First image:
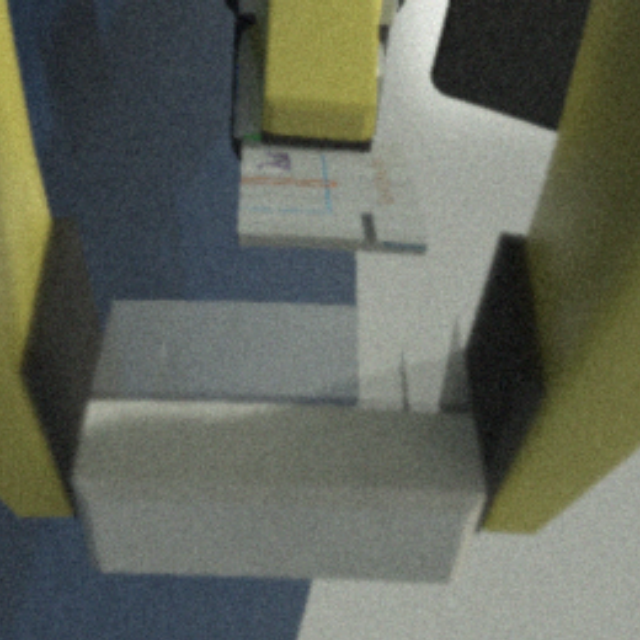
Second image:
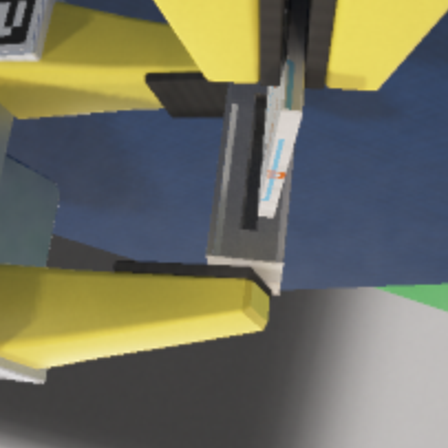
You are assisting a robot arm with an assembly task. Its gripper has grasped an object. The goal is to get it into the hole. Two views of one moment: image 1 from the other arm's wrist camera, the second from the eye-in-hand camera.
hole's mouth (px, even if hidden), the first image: (283, 350)
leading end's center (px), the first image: (333, 243)
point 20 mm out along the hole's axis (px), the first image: (286, 246)
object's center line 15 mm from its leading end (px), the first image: (328, 191)
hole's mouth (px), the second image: (256, 159)
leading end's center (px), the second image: (271, 134)
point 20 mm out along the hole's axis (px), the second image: (256, 109)
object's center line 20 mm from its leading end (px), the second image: (287, 64)
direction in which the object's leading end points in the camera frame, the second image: [-0.08, 0.30, 0.95]
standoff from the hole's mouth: 25.2 mm
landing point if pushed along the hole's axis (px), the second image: (268, 194)
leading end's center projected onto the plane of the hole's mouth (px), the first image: (338, 372)
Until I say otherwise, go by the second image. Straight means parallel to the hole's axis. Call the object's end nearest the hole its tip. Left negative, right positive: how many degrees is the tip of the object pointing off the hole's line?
-4°
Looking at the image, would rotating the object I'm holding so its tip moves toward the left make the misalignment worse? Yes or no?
Yes
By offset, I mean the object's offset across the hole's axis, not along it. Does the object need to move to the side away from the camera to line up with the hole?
Yes
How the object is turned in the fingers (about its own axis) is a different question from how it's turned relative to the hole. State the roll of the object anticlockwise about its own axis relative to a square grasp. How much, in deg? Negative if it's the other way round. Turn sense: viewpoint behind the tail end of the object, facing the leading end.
-1
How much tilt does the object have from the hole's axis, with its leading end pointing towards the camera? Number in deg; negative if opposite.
+1
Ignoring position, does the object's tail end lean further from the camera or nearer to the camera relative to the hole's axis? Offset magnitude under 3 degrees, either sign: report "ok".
ok
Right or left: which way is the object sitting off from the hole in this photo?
right
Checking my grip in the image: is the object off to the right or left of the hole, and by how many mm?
Right, 2.3 mm
